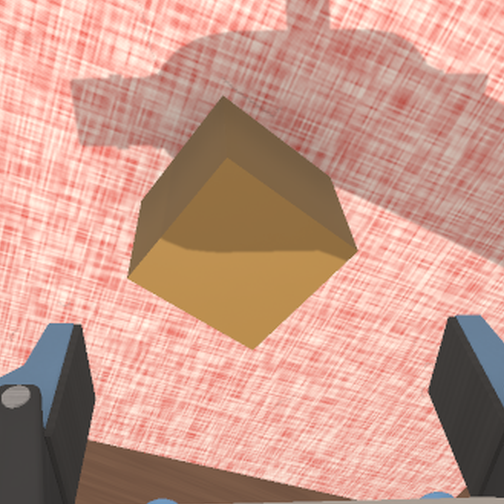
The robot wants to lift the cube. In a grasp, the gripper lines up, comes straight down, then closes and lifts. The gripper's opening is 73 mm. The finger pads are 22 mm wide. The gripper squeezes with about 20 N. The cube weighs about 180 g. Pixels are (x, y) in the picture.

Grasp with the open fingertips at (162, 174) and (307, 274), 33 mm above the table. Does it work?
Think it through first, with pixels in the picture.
Way in: clear.
The fingers overlap it by 25 mm from their tips.
Width at the pads: 58 mm
Once gripped, the pads press on it head-on.
Weight: about 180 g
Center of mass: (237, 223), 1 mm horizontally from the middle of where it's gripped
The pads can hold that.
Answer: Yes.
